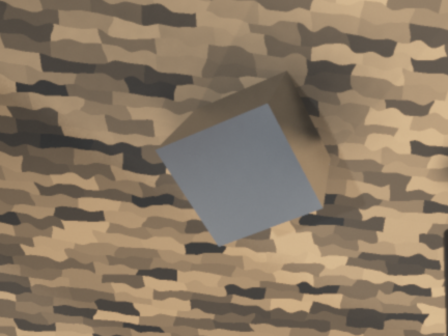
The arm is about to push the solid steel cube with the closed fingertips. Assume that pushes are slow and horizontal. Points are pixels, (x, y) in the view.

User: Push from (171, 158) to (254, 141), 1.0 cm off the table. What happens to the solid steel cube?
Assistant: It slides along with almost no turn.
